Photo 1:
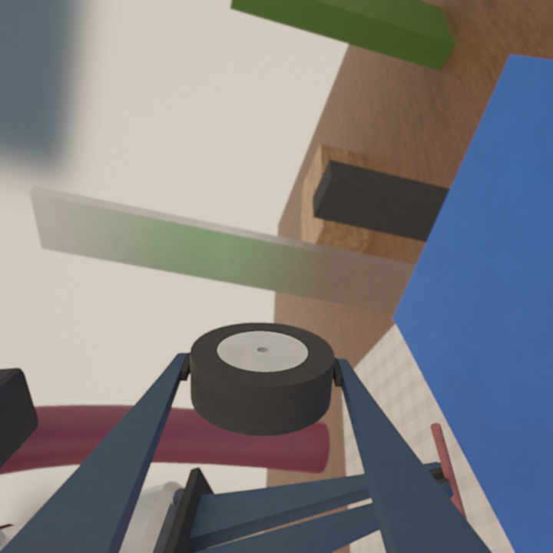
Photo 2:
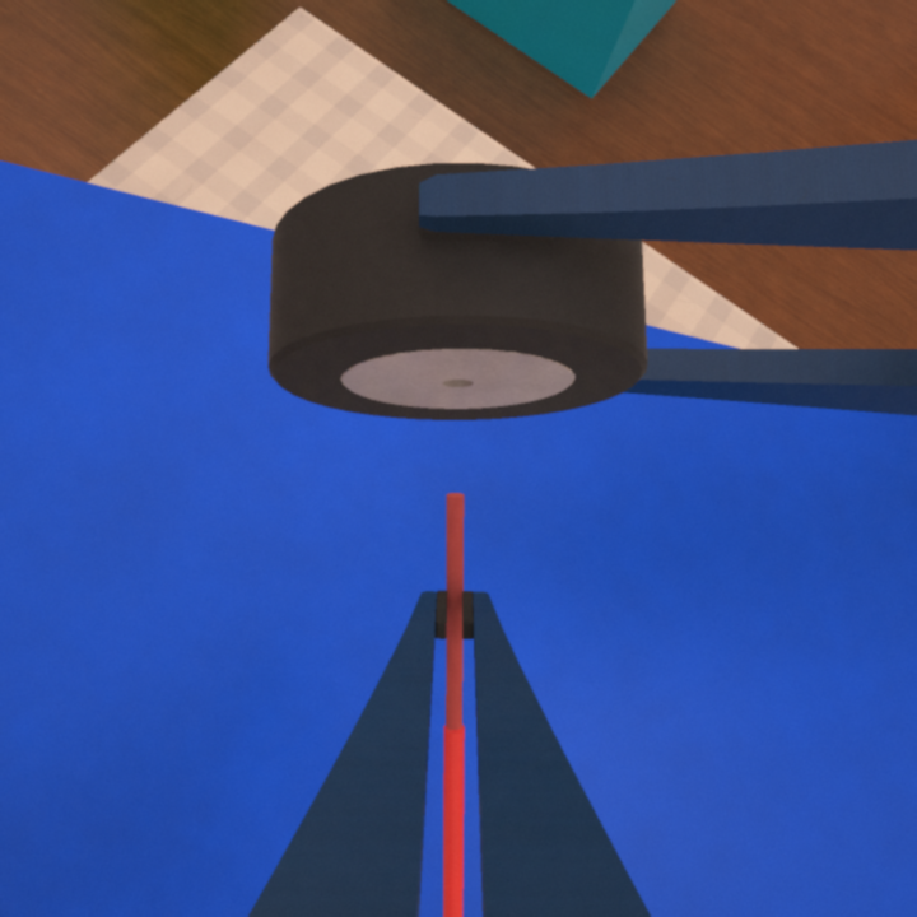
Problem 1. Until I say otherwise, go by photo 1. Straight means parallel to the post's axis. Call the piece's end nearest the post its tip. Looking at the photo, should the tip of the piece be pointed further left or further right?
It should be pointed further right.

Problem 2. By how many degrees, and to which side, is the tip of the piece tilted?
21° to the left

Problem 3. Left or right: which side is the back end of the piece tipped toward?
Right

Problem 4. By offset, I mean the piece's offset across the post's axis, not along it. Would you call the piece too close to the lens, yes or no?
No

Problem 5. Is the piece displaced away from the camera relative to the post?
Yes

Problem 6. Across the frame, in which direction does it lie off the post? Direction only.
left

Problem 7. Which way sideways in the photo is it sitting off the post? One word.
left

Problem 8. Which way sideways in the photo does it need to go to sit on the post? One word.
right
